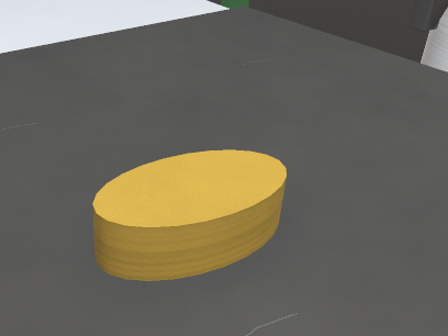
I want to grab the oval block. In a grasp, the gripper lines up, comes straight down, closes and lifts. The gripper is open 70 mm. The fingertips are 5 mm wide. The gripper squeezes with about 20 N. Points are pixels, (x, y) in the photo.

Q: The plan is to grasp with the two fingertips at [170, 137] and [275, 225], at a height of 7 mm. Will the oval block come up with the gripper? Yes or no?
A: No
